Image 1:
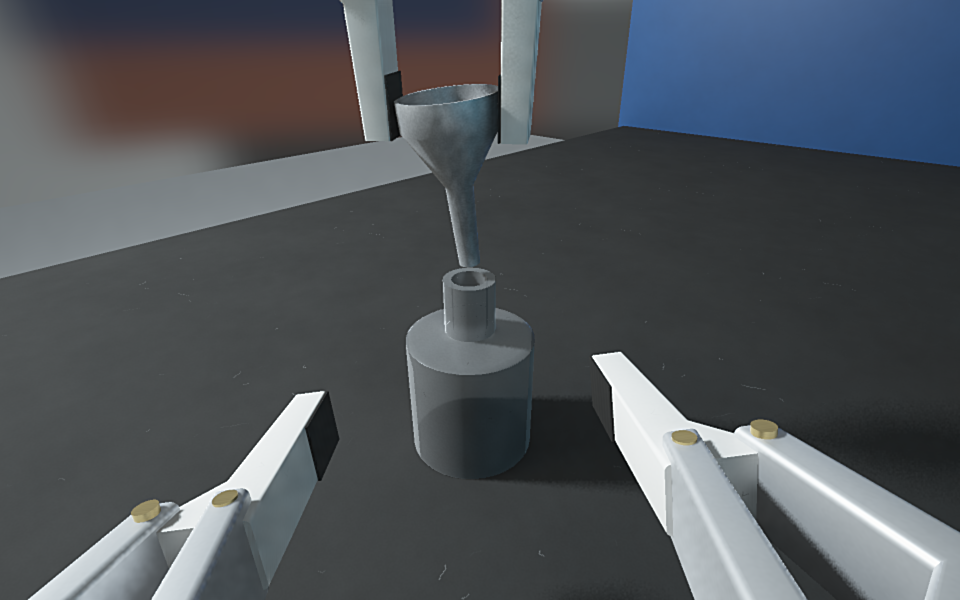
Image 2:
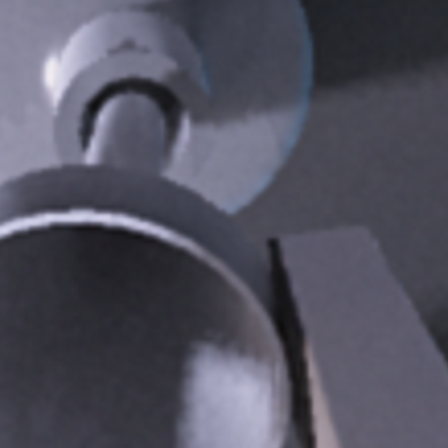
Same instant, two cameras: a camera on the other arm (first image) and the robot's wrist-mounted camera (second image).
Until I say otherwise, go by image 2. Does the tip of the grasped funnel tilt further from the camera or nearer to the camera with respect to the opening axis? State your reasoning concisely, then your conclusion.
If it were straight, the grasped funnel would be seen about 18° from end-on
It's seen about 22° from end-on
Its tail end leans 22 - 18 = 4° further from the camera, so its tip points nearer to the camera
So: Nearer

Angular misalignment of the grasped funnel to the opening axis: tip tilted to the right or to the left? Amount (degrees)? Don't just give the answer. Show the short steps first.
Tip at [131, 123]
50 mm back along its center line: [98, 324]
If it were straight, that would be at [142, 286]
The difference has a component of 47.9 px to the left
At about 10.67 px/mm, that's 47.9 / 10.67 = 4.5 mm
Its tail end leans asin(4.5 / 50) = 5° that way, so its tip points to the right
So: Right, 5°

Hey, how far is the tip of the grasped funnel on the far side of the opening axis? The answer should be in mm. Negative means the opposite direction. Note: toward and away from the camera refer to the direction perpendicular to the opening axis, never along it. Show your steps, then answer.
Image 2: tip at [131, 123], opening at [133, 129]
Image 1: tip at [469, 262], opening at [469, 278]
Let g be the gap along the axis, d the offset away from image 2's camera, and s the offset to the right in image 2
s ≈ -0.3 mm
In image 2 it looks -0.7 mm out along the axis: 0.31 g + 0.95 d = -0.7
In image 1 it looks 6.4 mm out along the axis: 0.9 g - 0.42 d - 0.1 s = 6.4
Solving: g = 5.8 mm, d = -2.6 mm
So: -2.6

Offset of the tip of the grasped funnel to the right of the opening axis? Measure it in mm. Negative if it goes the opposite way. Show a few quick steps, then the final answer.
Tip at [131, 123], opening at [133, 129]
Gap along the axis ≈ 5.8 mm
Pushed straight in, it lands at [130, 110]
Its miss has a component of 2.1 px to the left
Scale that way ≈ 7.75 px/mm
Offset = 2.1 / 7.75 = 0.3 mm
So: -0.3
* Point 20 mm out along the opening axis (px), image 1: [468, 230]
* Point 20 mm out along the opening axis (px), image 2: [137, 182]
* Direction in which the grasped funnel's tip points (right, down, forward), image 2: [0.05, -0.33, 0.94]
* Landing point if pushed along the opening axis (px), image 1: [470, 275]

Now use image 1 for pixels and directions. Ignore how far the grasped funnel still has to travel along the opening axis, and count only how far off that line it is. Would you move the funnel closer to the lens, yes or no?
Yes

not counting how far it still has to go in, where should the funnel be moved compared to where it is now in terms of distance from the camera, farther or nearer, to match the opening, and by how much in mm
nearer, 2.6 mm
